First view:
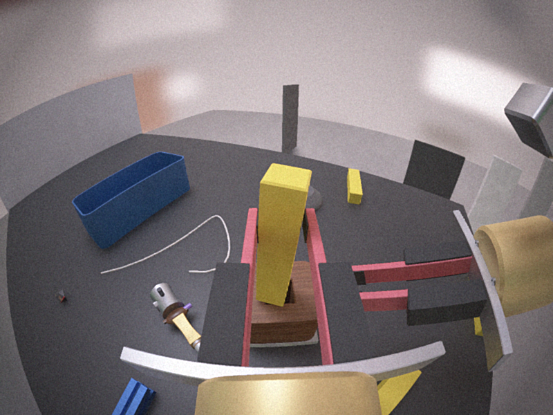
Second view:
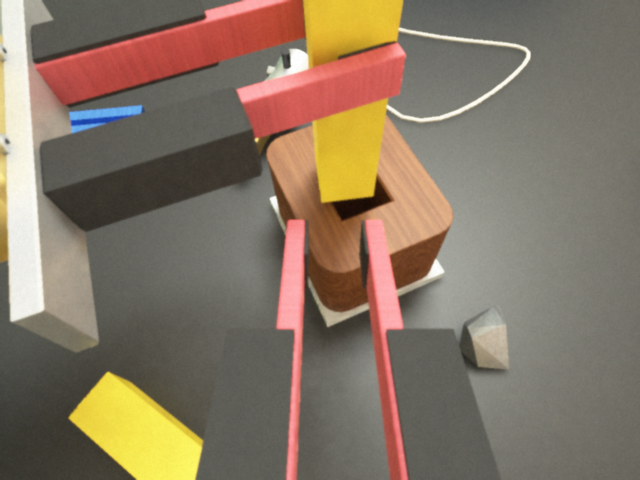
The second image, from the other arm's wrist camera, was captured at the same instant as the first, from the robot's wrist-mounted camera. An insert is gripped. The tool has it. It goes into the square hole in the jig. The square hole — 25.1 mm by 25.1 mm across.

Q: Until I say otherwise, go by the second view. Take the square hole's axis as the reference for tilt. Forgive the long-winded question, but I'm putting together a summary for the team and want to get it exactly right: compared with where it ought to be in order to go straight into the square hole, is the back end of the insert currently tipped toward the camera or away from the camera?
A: Toward
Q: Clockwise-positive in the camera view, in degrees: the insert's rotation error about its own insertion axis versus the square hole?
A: 17°
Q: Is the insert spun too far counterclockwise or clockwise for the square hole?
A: Clockwise
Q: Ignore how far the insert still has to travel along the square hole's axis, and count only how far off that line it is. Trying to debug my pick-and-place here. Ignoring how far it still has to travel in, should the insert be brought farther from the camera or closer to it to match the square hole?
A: Closer
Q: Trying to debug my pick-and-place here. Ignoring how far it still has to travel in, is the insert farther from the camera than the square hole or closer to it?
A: Farther
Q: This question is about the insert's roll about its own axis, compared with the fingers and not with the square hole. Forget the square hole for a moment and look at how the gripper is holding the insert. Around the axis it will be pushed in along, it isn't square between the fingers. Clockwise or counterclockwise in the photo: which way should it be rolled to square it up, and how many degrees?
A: counterclockwise, 14 degrees
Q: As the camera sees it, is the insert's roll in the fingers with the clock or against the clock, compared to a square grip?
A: with the clock
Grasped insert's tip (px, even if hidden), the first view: (272, 292)
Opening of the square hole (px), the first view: (279, 291)
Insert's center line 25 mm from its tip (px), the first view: (274, 275)
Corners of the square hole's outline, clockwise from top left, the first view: (264, 280), (292, 279), (294, 302), (265, 303)
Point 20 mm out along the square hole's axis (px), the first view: (279, 277)
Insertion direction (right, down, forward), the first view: [0.00, 0.79, 0.61]
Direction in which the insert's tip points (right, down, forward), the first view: [-0.08, 0.77, 0.63]
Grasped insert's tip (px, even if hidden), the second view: (343, 178)
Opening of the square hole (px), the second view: (355, 189)
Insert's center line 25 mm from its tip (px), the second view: (344, 145)
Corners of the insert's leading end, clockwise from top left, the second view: (318, 162), (362, 156), (370, 195), (323, 201)
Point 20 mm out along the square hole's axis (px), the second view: (356, 161)
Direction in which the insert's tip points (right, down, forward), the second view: [0.03, 0.41, 0.91]
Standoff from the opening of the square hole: 2.6 mm
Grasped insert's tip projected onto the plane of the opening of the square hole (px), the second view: (343, 182)
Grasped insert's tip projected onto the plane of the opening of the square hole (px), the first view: (272, 294)
